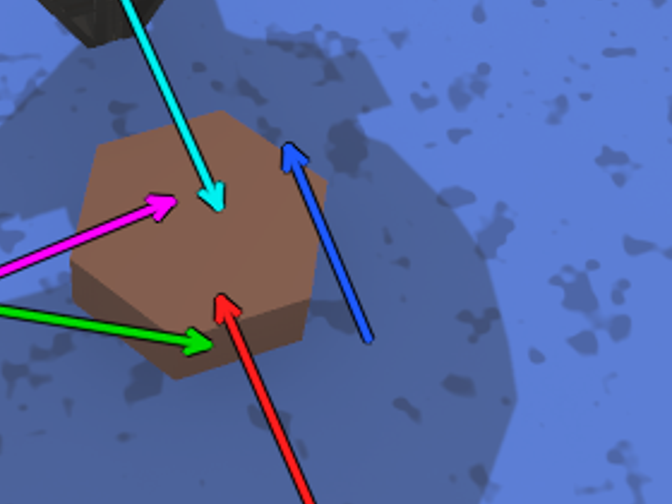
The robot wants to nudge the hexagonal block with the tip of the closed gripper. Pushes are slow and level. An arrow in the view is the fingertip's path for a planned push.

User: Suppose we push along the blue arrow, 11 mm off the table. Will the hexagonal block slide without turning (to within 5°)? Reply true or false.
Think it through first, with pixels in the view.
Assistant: The push goes from (368, 339) to (288, 147).
In the view, it goes mostly up.
The center of mass is at (199, 242). Projected to the push's height, it's at (199, 234).
The push's line passes right of the center of mass.
Pushing up, right of the center of mass, turns it counterclockwise.
Answer: false
